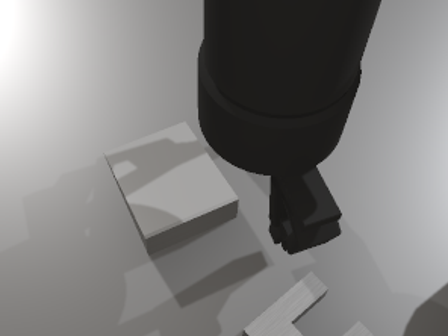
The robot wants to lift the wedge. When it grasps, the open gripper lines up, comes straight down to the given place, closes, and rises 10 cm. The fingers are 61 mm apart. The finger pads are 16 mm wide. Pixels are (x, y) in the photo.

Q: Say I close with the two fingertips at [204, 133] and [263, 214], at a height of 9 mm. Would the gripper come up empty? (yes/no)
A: yes
